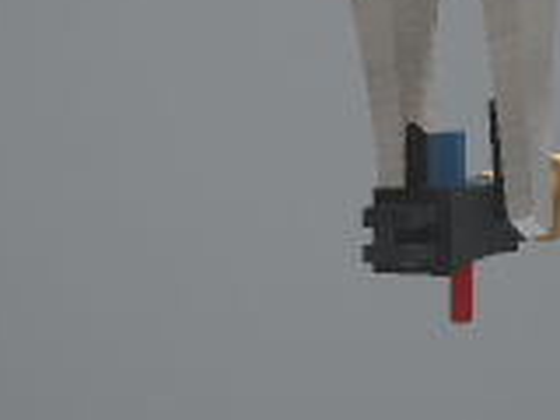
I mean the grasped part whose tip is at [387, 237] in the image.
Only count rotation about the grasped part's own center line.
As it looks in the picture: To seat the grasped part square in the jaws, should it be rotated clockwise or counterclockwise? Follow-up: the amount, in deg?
14° counterclockwise

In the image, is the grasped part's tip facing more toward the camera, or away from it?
toward
